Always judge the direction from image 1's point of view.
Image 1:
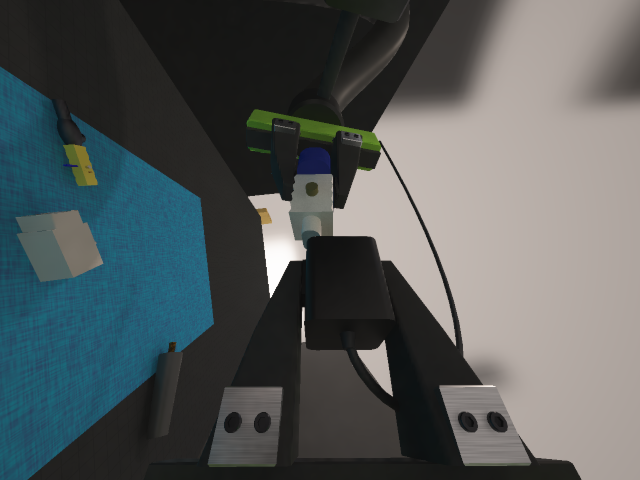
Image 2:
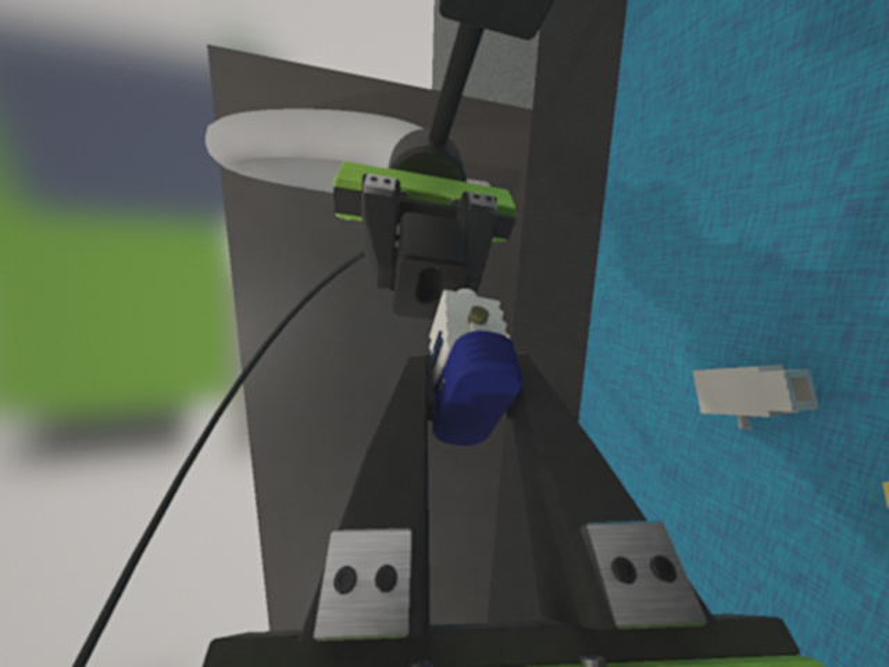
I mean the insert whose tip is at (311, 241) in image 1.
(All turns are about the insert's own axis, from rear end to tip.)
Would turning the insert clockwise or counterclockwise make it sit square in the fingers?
Clockwise
